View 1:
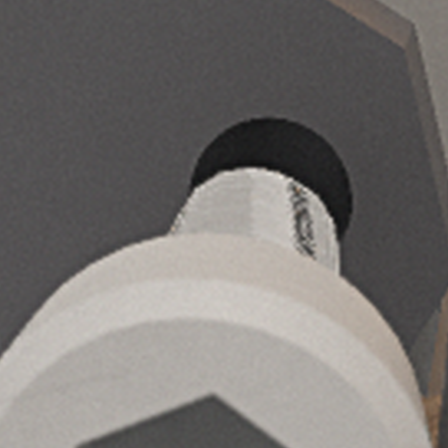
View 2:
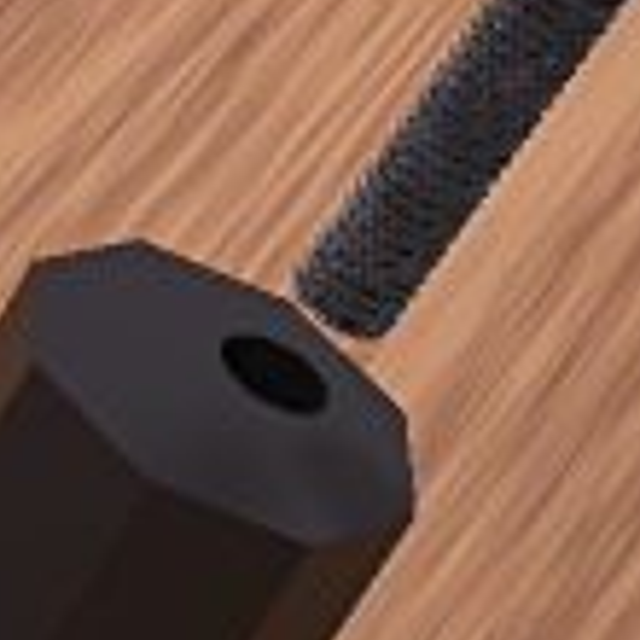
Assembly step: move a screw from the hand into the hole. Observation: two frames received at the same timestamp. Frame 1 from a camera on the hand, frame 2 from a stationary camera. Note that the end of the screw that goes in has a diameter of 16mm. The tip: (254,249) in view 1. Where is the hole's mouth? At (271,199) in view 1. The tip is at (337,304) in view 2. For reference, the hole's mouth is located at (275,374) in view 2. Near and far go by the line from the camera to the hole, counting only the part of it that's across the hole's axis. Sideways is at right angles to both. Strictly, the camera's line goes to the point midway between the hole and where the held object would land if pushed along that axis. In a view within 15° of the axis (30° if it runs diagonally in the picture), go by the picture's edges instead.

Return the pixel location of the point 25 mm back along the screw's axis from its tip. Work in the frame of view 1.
(244,299)
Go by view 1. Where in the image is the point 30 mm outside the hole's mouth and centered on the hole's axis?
(238,244)
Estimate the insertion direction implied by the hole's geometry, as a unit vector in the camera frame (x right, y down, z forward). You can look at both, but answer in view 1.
[-0.04, -0.28, 0.96]
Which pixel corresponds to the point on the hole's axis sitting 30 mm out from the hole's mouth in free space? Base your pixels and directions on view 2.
(380,207)
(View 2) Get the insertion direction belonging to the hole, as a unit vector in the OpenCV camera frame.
[-0.43, 0.72, 0.54]
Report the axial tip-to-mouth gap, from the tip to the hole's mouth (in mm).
15 mm
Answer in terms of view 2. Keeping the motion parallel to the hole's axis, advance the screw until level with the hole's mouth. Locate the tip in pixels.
(284,387)
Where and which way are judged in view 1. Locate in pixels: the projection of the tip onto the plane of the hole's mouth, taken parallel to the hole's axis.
(269,226)
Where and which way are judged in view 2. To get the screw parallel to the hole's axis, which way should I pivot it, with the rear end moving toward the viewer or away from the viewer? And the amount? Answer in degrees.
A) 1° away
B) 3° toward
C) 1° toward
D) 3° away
B
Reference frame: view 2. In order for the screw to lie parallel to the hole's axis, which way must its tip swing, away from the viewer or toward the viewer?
Away
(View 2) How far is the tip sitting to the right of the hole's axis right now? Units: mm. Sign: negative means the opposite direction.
+2
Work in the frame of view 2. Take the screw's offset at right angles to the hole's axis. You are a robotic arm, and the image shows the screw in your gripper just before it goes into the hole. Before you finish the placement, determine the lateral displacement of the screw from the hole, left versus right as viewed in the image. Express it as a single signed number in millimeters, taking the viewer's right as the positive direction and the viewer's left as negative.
+2 mm
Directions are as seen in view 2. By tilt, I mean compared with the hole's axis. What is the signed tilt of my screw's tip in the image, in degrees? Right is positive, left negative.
-3°
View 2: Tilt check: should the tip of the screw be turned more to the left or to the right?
right
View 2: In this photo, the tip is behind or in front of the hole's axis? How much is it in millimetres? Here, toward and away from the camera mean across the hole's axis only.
In front, 2 mm
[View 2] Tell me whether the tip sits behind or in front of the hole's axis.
In front
